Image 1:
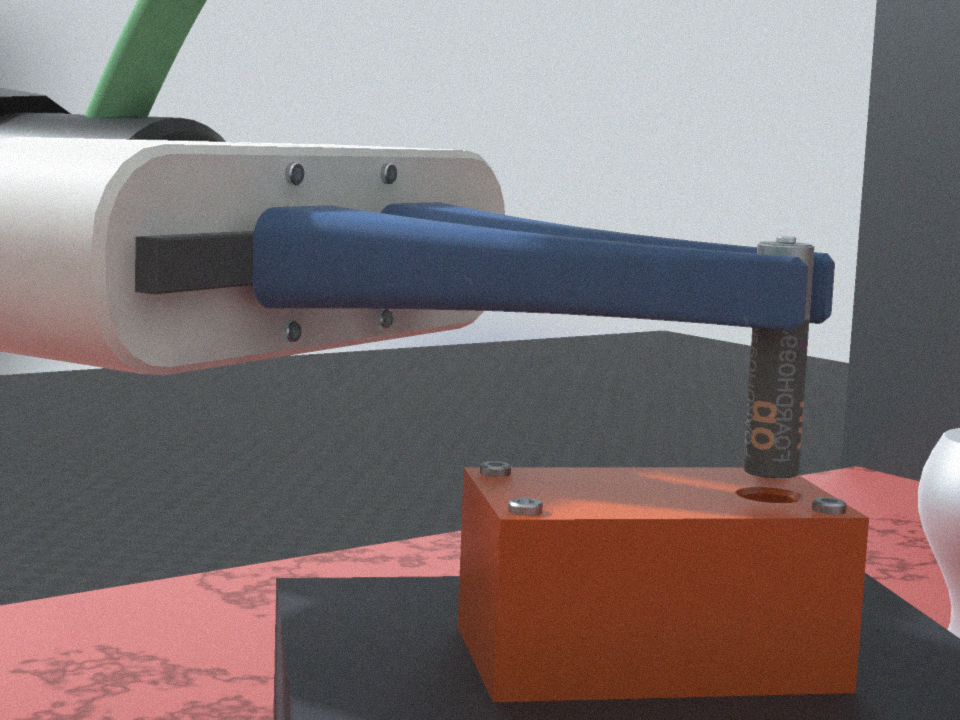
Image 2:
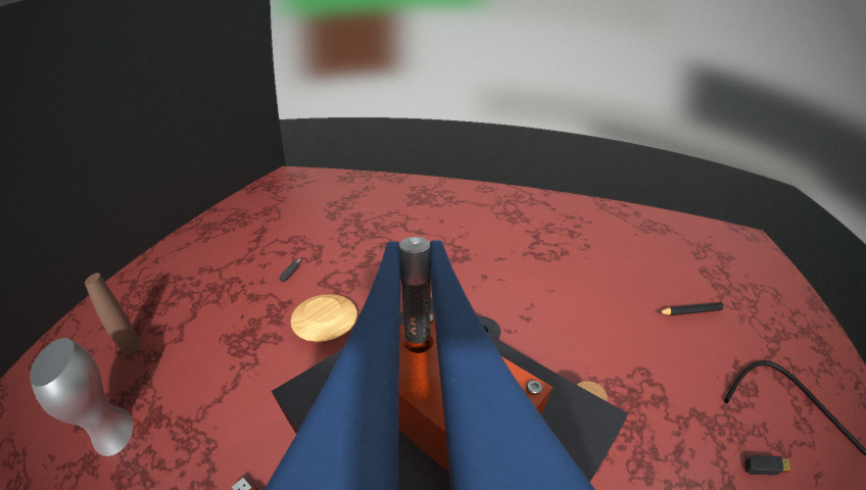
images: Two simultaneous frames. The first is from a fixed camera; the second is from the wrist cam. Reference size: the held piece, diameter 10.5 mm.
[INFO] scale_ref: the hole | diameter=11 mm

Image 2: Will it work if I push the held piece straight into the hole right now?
Yes. It's lined up and straight, so push it straight in.
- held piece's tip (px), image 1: [770, 473]
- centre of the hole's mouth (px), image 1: [769, 494]
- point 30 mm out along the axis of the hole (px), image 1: [780, 340]
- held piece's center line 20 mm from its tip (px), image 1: [777, 369]
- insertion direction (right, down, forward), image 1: [-0.04, 0.99, 0.15]
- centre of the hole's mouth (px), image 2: [418, 341]
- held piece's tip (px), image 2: [417, 334]
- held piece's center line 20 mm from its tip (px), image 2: [416, 298]
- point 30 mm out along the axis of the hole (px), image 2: [415, 285]
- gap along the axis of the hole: 4.3 mm
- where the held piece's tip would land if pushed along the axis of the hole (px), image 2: [418, 341]
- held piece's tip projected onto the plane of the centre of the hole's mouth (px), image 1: [769, 494]
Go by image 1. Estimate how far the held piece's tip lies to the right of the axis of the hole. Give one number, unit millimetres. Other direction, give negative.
0.0
